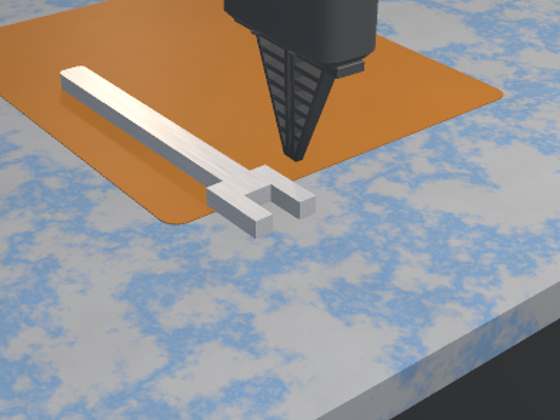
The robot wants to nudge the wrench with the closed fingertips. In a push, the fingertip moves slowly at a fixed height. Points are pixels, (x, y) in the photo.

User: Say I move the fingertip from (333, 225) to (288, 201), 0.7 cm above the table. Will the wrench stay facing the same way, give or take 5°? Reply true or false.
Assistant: true
